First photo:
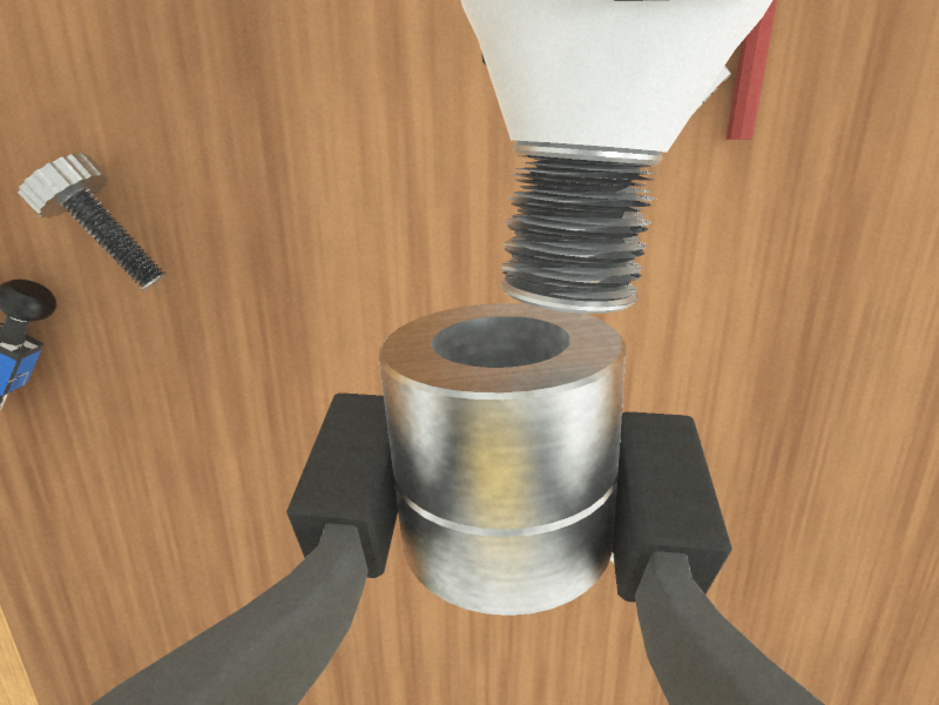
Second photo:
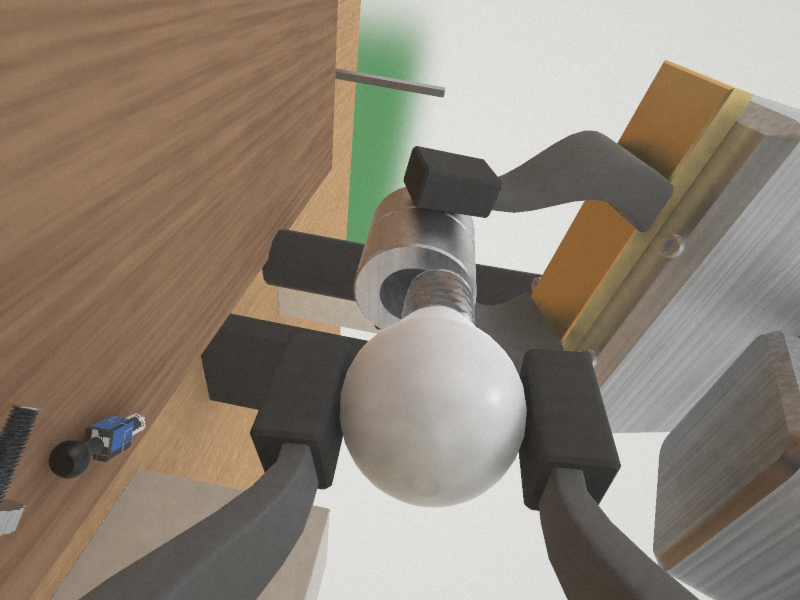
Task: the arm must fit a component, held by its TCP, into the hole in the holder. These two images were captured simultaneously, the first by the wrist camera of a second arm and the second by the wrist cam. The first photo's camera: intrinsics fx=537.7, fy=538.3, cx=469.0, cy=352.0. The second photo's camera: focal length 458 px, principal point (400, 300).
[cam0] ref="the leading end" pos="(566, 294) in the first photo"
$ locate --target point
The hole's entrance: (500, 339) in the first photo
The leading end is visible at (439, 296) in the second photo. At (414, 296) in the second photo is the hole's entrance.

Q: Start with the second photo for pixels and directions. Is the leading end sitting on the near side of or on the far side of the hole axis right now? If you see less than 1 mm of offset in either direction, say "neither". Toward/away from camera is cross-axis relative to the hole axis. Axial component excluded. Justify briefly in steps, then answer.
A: The second photo: leading end at (439, 296), hole at (414, 296)
The first photo: leading end at (566, 294), hole at (500, 339)
Let g be the gap along the axis, d the offset away from the second photo's camera, and s the offset to the right in the second photo
s ≈ 4.7 mm
In the second photo it looks -0.6 mm out along the axis: 0.65 g + 0.76 d - 0.03 s = -0.6
In the first photo it looks 3.7 mm out along the axis: 0.93 g - 0.06 d - 0.36 s = 3.7
Solving: g = 5.5 mm, d = -5.3 mm
=> near side
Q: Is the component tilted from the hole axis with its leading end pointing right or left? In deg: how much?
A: right, 1°
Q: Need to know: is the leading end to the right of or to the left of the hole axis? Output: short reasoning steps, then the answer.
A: Leading end at (439, 296), hole at (414, 296)
Gap along the axis ≈ 5.4 mm
Pushed straight in, it lands at (440, 277)
Its miss has a component of 24.9 px right
Scale that way ≈ 5.33 px/mm
Offset = 24.9 / 5.33 = 4.7 mm
=> right
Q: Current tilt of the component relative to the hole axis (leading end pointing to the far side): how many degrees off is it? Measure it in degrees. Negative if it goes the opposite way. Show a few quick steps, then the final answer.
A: If it were straight, the component would be seen about 40° from end-on
It's seen about 33° from end-on
Its rear end leans 40 - 33 = 7° to the near side, so its leading end points to the far side
=> 7
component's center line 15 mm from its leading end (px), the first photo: (592, 104)
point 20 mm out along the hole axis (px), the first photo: (493, 114)
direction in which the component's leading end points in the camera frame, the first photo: [-0.07, 0.93, 0.36]
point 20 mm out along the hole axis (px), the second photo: (403, 377)
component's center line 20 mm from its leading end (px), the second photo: (434, 374)
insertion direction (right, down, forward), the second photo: [0.10, -0.65, 0.76]
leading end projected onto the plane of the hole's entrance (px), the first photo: (565, 351)
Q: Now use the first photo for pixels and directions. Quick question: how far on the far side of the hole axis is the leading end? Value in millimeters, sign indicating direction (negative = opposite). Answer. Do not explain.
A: -3.3
